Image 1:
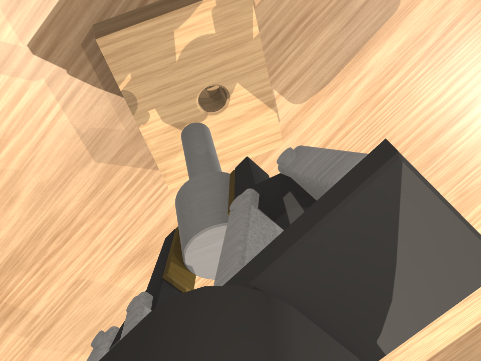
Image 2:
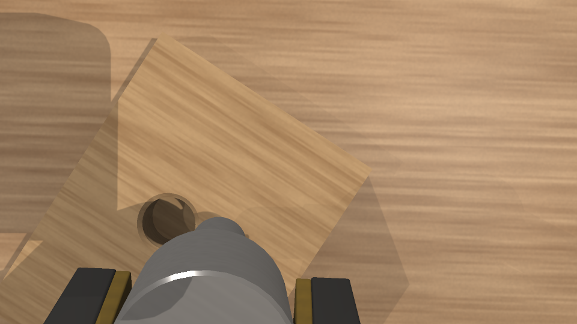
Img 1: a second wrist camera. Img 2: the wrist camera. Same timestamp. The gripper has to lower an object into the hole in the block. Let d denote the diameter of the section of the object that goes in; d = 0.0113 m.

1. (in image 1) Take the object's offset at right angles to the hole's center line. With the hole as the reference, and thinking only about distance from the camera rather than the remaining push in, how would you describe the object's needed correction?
Closer to the camera

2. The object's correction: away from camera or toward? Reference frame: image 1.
Toward the camera.

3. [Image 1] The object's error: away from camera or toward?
Away from the camera.

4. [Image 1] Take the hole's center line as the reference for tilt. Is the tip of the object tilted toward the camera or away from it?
away

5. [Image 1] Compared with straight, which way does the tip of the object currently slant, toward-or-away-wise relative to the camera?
Away from the camera

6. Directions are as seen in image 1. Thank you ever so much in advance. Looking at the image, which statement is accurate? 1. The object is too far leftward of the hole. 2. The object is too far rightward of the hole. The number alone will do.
1

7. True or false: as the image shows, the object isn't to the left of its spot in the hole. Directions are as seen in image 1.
False

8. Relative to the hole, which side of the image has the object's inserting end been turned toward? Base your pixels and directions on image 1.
Right

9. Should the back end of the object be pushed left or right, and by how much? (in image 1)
Right, 5°

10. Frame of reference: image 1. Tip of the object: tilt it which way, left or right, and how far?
5° to the left
